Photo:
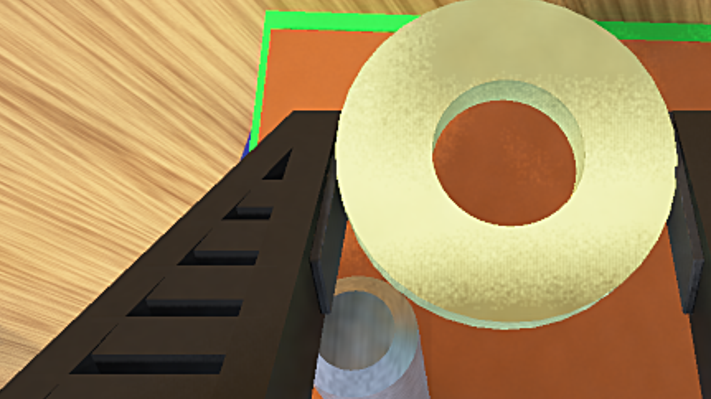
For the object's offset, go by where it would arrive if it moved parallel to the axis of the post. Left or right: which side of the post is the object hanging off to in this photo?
right
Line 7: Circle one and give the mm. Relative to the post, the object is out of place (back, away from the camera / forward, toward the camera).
Back, away from the camera, 10 mm
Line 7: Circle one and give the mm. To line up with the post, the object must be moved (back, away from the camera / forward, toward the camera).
Forward, toward the camera, 10 mm
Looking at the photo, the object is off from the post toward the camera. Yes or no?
No
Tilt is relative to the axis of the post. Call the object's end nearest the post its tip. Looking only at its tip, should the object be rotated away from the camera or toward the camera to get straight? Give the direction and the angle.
Toward the camera, 7°
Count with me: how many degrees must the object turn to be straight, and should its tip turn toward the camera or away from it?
7 degrees, toward the camera.
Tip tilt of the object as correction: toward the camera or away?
As correction, the tip should be tilted 7° toward the camera.
